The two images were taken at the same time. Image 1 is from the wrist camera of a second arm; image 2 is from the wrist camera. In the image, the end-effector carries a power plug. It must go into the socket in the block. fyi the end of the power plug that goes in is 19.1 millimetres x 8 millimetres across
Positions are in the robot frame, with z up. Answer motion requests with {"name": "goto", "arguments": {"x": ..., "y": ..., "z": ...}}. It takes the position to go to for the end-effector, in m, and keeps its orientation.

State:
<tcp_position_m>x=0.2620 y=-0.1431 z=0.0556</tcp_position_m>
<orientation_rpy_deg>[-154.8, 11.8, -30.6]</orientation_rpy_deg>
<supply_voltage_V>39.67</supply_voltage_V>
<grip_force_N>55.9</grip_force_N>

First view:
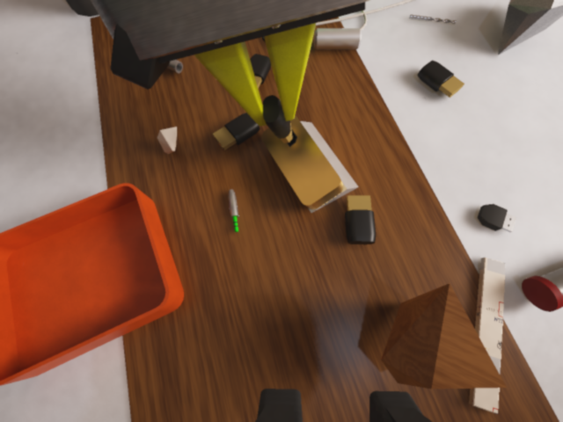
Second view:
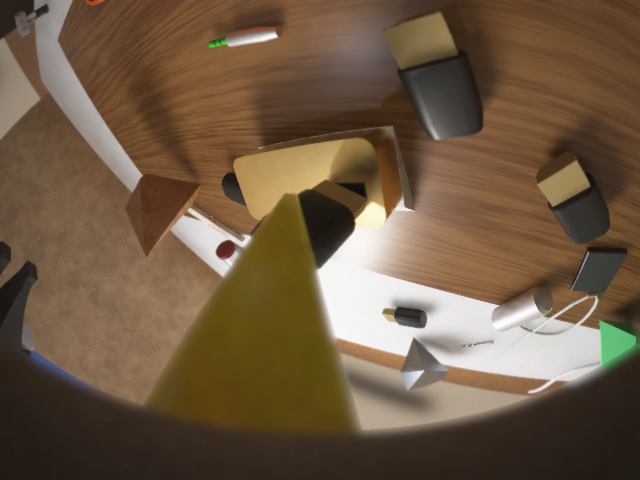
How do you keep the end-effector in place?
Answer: {"name": "goto", "arguments": {"x": 0.2620, "y": -0.1431, "z": 0.0556}}
